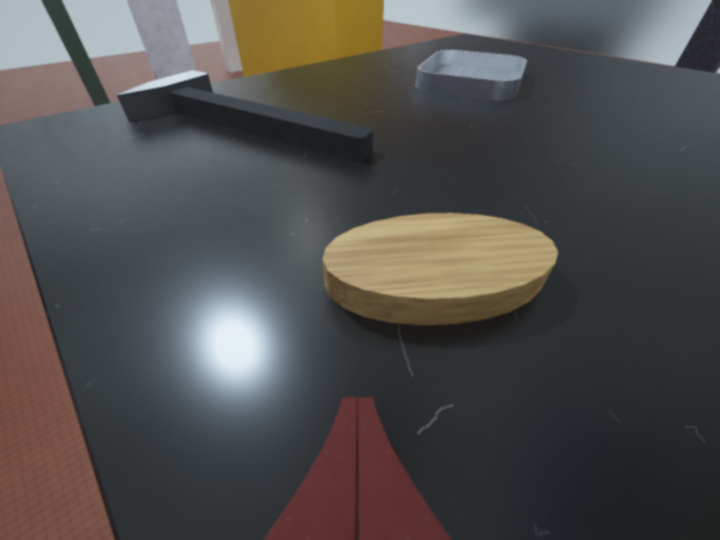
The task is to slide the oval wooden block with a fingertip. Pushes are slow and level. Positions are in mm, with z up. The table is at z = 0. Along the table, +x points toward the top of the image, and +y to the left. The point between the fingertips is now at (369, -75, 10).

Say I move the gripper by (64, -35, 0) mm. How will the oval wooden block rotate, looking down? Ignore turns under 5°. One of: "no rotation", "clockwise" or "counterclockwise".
no rotation
